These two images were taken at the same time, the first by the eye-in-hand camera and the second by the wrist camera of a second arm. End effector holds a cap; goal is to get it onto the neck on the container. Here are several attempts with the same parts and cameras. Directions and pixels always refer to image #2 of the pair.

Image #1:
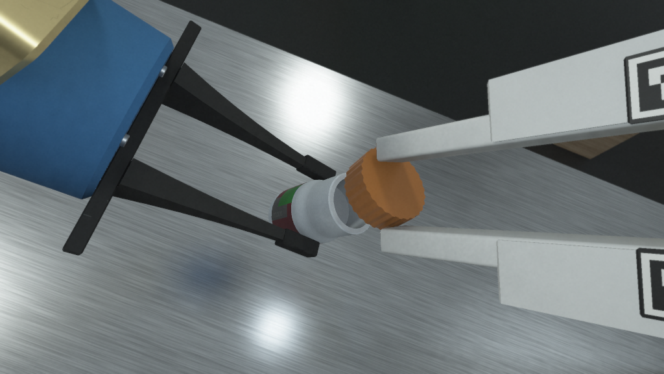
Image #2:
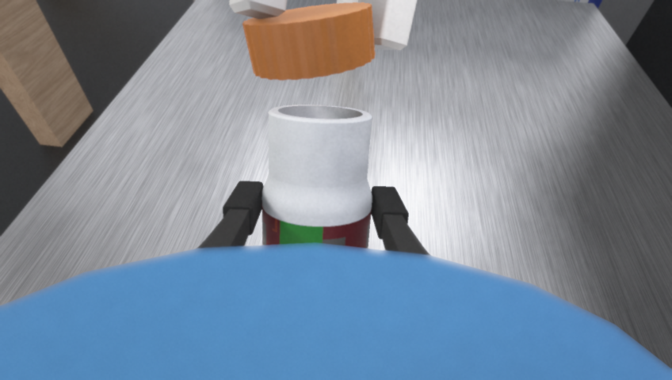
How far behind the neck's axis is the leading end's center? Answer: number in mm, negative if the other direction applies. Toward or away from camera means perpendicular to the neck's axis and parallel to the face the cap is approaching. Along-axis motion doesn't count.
+1.2
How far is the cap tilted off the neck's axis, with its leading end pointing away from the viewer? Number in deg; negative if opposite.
+10
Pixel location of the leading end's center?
(314, 62)

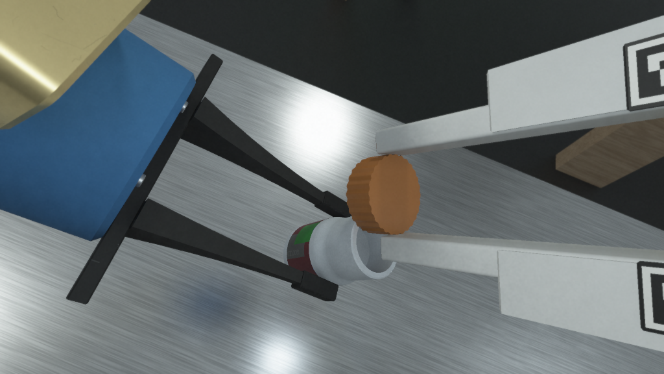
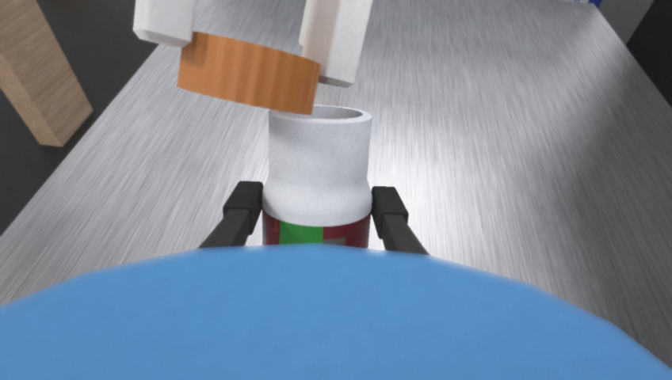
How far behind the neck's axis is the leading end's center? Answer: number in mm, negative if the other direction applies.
-9.2
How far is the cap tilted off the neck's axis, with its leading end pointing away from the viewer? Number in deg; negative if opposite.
-5
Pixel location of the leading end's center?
(247, 100)

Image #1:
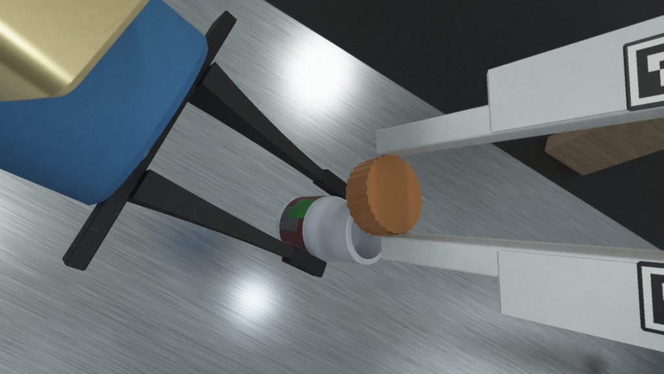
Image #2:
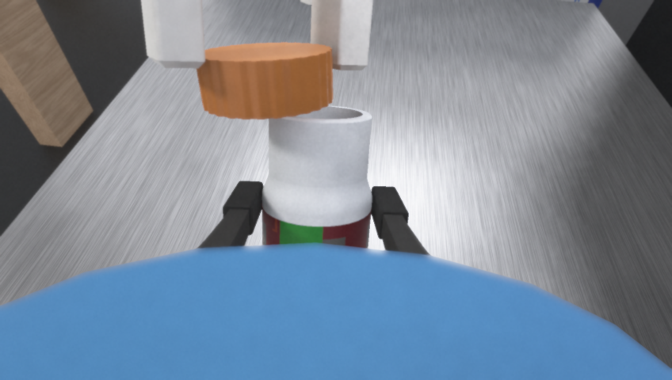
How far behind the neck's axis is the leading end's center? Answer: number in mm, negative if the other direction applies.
-7.0
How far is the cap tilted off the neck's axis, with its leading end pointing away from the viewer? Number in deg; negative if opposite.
+7
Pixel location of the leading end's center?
(269, 101)

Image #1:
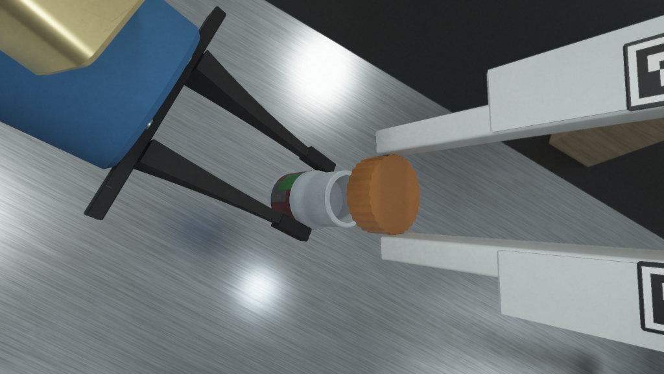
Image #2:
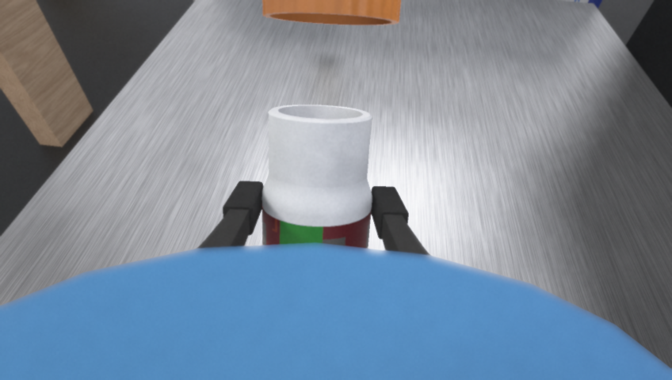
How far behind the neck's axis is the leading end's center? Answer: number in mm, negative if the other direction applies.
-7.1
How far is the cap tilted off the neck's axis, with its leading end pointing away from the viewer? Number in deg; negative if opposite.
-1
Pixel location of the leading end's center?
(331, 19)

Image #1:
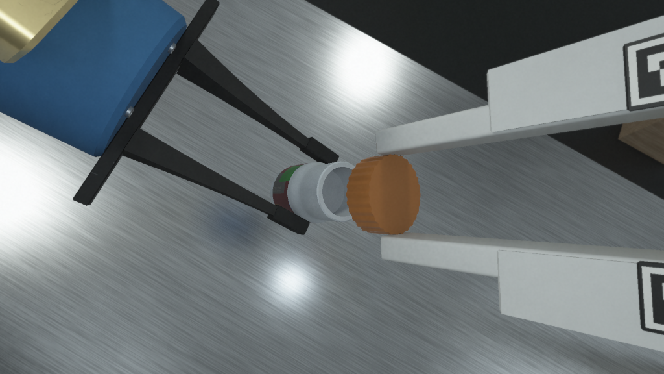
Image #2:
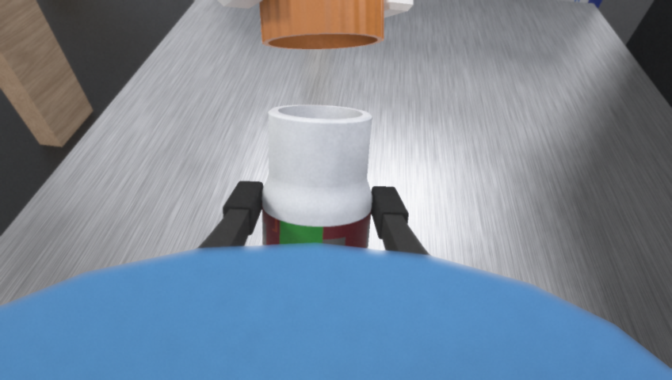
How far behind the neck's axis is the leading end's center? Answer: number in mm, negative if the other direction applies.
+4.4
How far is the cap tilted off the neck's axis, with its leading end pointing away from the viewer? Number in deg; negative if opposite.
-6
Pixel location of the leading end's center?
(323, 42)
